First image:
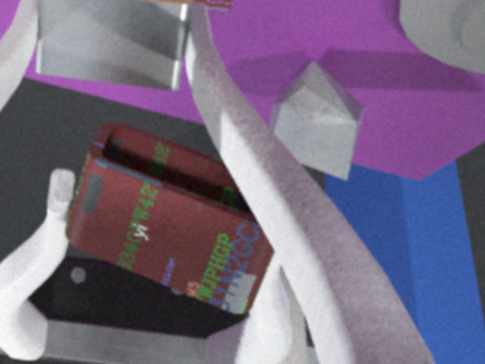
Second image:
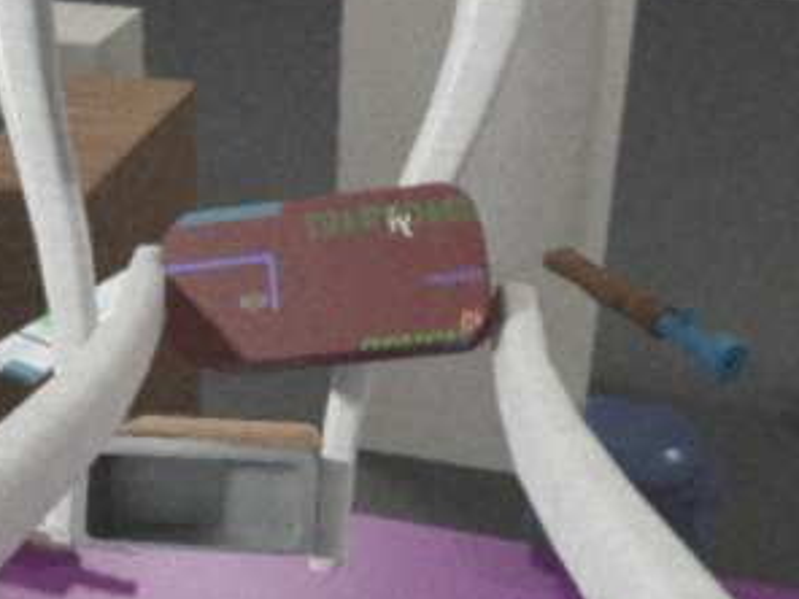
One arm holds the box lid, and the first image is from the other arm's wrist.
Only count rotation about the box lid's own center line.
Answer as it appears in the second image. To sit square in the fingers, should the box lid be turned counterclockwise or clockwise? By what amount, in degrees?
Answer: 11 deg clockwise
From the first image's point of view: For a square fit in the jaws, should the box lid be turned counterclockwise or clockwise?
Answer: Counterclockwise
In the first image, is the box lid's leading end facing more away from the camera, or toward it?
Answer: Toward
